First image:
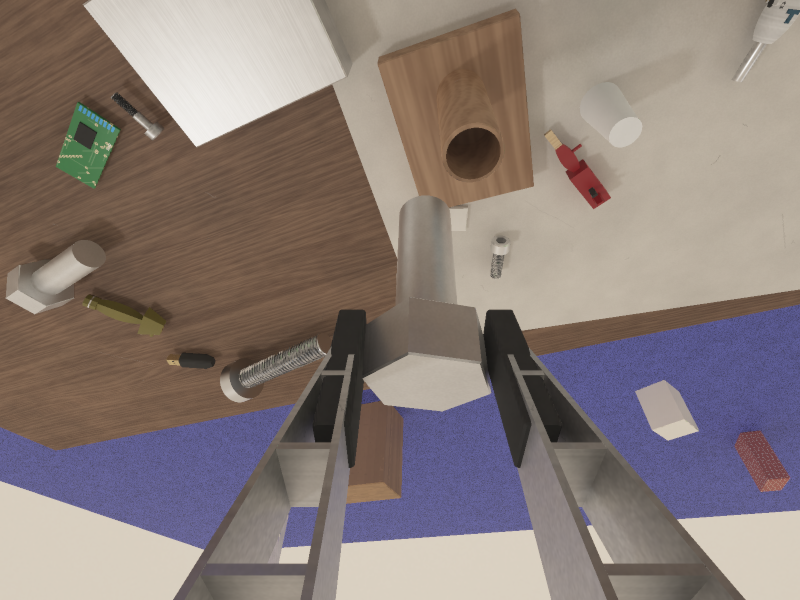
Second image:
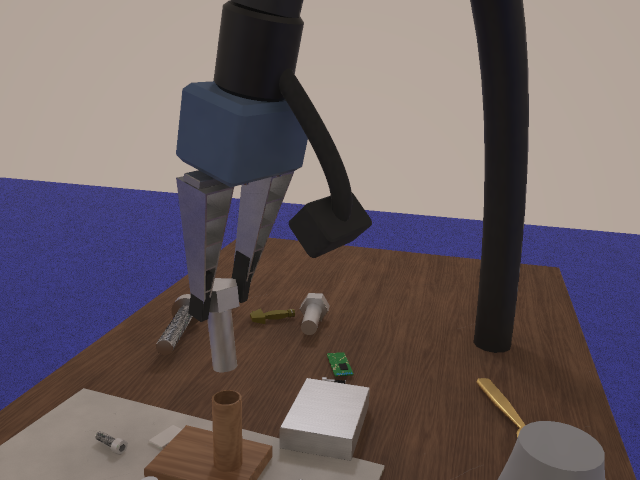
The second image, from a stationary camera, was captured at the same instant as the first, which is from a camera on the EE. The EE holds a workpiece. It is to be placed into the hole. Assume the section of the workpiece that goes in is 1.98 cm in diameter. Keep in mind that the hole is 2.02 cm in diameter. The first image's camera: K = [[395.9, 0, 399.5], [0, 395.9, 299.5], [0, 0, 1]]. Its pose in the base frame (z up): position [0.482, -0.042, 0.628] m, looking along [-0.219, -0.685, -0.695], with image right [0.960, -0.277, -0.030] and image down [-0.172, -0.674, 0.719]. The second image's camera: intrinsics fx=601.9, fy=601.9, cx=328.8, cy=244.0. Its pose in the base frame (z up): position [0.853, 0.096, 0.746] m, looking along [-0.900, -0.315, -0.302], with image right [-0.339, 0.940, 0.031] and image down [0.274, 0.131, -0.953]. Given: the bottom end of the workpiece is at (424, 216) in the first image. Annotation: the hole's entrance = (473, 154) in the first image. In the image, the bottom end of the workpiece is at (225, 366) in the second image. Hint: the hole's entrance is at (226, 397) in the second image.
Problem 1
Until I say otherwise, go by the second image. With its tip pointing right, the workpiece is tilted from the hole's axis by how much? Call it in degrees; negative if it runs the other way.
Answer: +5
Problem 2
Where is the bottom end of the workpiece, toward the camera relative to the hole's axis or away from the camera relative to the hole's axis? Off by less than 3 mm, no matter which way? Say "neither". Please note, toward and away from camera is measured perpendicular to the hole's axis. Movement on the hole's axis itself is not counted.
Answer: away
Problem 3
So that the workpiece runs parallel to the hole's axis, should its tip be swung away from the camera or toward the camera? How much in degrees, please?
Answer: 5 degrees away
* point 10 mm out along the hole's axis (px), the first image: (475, 167)
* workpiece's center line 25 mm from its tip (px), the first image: (425, 263)
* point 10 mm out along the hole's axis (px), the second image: (226, 386)
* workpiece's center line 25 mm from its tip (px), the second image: (222, 338)
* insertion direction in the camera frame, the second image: [-0.03, 0.95, 0.30]
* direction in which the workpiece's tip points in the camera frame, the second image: [0.06, 0.97, 0.24]
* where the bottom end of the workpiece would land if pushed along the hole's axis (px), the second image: (225, 380)
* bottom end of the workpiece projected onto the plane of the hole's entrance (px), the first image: (424, 198)
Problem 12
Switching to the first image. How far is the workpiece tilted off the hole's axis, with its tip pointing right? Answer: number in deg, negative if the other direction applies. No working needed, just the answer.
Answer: +1
